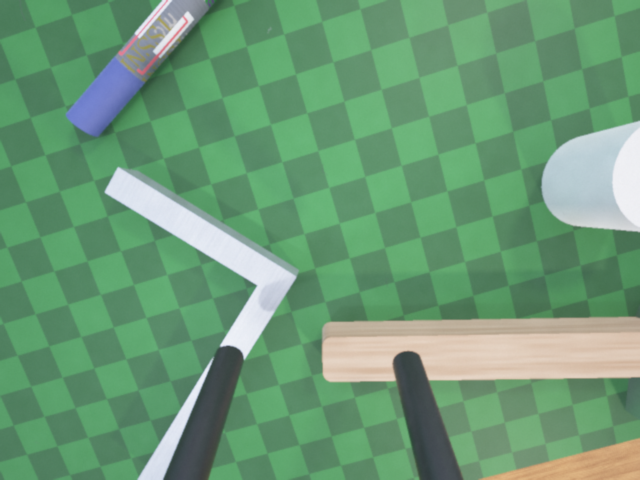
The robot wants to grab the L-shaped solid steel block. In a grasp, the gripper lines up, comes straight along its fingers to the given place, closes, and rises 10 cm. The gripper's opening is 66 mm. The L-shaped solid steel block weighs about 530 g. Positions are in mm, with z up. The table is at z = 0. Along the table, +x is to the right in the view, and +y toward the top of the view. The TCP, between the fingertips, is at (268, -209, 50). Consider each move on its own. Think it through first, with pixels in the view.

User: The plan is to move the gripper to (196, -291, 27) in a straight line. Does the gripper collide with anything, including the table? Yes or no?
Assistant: Path of the gripper's tip: (318, 358) to (190, 475)
Height above the table: 50 mm to 27 mm
Nothing is in the way.
Answer: No

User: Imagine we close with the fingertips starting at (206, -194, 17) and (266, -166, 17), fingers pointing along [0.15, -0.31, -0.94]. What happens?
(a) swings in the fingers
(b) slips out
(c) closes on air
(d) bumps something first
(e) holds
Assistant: Open fingertips: (206, 301) and (315, 249)
Their height above the table: 17 mm
Way in: clear.
The fingers overlap it by 2 mm from their tips.
They meet a corner or a slope.
That's too steep for friction to hold.
Answer: b

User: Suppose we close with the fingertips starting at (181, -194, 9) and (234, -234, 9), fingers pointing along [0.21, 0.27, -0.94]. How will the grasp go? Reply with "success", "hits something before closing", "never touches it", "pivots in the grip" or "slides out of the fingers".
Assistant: Open fingertips: (168, 296) and (261, 361)
Their height above the table: 9 mm
Way in: clear.
The fingers overlap it by 11 mm from their tips.
Width at the pads: 15 mm
Once gripped, the pads press on it about 5° from head-on.
Weight: about 530 g
Center of mass: (208, 326)
The pads can hold that.
Answer: success

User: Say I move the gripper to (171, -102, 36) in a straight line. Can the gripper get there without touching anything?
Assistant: Path of the gripper's tip: (318, 358) to (104, 117)
Height above the table: 50 mm to 36 mm
Nothing is in the way.
Answer: Yes.

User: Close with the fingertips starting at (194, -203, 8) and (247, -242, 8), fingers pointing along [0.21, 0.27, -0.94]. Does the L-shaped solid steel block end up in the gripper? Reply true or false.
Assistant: Open fingertips: (193, 309) and (284, 373)
Their height above the table: 8 mm
Way in: clear.
The fingers overlap it by 13 mm from their tips.
Width at the pads: 15 mm
Once gripped, the pads press on it about 5° from head-on.
Weight: about 530 g
Center of mass: (208, 326)
The pads can hold that.
Answer: true
